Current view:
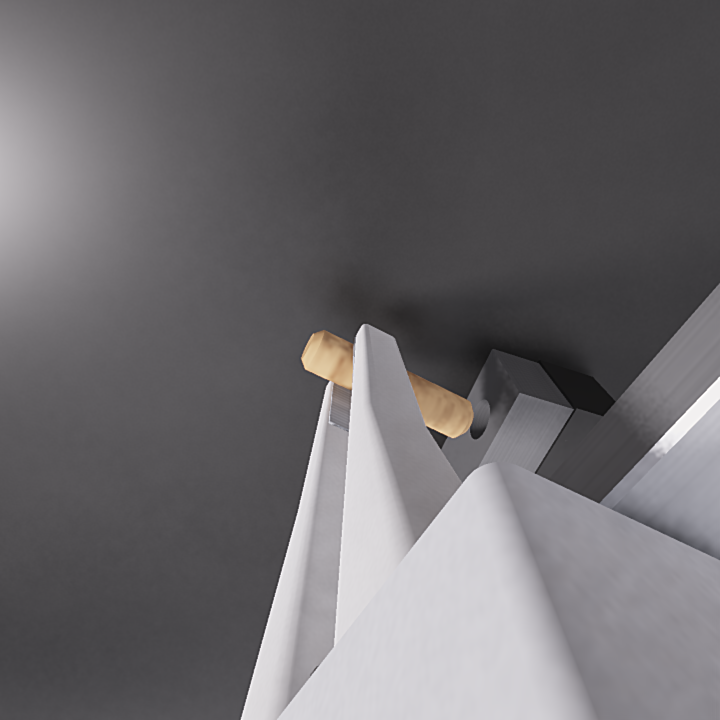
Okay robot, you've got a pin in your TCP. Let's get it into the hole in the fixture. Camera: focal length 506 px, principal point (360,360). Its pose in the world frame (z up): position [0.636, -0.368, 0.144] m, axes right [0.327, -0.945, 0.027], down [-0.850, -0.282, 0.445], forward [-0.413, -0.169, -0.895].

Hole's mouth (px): (479,419)
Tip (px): (465,421)
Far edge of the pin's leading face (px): (460,420)
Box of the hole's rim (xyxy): [469, 399, 489, 439]
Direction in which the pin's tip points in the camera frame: [0.88, 0.43, 0.21]
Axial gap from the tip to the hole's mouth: 9.2 mm
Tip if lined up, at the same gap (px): (451,411)
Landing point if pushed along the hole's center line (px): (495,430)
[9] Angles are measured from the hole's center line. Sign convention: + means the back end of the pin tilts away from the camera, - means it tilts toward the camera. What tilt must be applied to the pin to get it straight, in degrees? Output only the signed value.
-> +3
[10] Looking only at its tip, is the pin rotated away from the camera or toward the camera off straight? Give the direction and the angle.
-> Away from the camera, 3°
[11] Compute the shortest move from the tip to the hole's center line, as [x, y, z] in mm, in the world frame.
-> [-4.1, 0.0, -11.6]
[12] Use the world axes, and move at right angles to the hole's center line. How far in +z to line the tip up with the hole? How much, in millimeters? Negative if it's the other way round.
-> -11.6
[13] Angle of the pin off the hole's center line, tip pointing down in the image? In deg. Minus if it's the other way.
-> +9
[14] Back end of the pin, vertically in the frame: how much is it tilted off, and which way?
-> 9°, up
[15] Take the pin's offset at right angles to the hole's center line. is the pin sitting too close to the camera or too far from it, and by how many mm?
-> too close to the camera, 12.1 mm
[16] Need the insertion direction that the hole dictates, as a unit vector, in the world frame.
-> [0.00, -1.00, 0.00]
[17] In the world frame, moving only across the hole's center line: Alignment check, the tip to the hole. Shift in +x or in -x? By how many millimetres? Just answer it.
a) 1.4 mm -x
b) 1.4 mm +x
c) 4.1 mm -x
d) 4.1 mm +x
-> c
